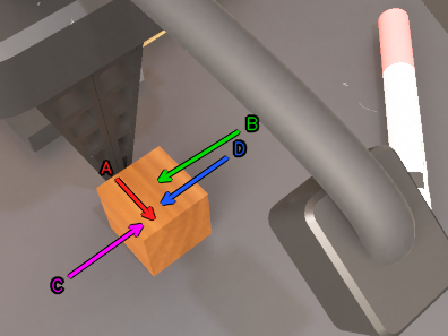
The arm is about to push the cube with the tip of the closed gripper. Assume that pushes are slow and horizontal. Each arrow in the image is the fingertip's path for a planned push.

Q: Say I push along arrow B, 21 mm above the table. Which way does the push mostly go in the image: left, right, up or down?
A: left

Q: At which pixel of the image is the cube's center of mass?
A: (156, 211)

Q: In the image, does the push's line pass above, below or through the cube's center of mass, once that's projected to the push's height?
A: Above it

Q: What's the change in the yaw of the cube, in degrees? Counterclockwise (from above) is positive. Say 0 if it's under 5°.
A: 14
